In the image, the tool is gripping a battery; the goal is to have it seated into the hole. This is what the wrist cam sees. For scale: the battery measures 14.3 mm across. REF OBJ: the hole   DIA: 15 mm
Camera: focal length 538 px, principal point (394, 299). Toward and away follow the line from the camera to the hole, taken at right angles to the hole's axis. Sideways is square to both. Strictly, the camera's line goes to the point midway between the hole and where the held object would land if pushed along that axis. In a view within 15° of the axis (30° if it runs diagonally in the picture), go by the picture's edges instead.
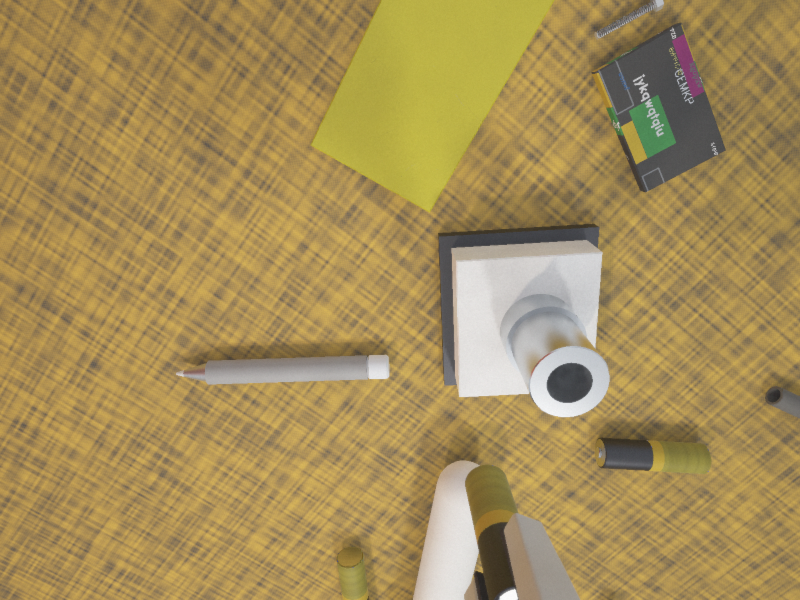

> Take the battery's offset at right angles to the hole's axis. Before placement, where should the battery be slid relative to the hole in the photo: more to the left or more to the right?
It should be slid more to the right.
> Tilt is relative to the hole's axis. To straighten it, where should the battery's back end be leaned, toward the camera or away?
It should be leaned away from the camera.
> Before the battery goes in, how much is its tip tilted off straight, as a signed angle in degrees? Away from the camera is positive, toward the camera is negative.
+2.0°
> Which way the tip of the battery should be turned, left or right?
It should be turned to the right.
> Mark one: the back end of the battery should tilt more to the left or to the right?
left
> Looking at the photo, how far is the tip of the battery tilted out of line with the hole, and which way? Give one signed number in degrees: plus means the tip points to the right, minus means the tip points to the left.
-2.1°
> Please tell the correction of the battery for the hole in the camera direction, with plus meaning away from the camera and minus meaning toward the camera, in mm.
-21.9 mm
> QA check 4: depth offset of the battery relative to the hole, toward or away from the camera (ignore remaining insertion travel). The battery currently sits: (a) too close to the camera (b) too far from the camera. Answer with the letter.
b
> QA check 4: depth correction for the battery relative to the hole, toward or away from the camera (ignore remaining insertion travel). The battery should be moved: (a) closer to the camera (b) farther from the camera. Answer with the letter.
a
